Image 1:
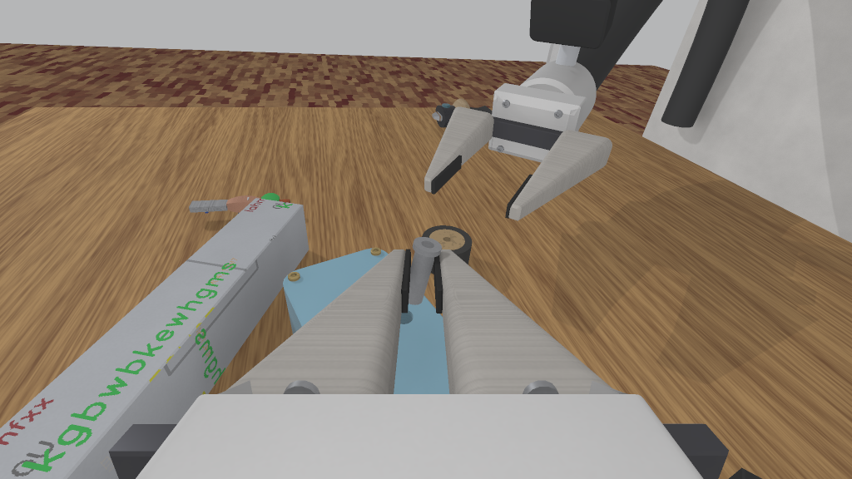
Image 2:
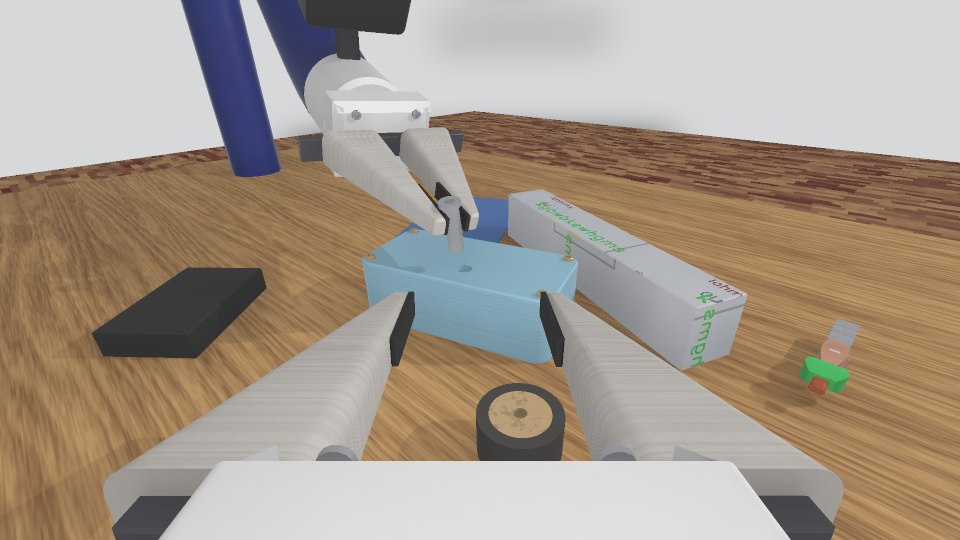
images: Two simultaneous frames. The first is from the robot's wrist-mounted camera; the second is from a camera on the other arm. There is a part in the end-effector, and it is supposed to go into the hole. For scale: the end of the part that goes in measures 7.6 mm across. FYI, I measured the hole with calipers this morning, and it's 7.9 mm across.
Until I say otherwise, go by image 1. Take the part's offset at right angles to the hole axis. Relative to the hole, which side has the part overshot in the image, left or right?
Right
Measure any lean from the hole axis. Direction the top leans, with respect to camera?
Away from the camera.
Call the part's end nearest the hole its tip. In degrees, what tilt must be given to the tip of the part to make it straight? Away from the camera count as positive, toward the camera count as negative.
+6°
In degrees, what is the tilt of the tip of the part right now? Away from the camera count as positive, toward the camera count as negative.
-6°
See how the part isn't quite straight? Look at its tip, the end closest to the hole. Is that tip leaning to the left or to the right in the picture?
Left
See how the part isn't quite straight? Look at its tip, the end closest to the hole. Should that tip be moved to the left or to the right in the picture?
Right
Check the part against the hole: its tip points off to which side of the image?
Left
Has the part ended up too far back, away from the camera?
No
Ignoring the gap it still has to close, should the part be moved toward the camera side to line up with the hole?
No
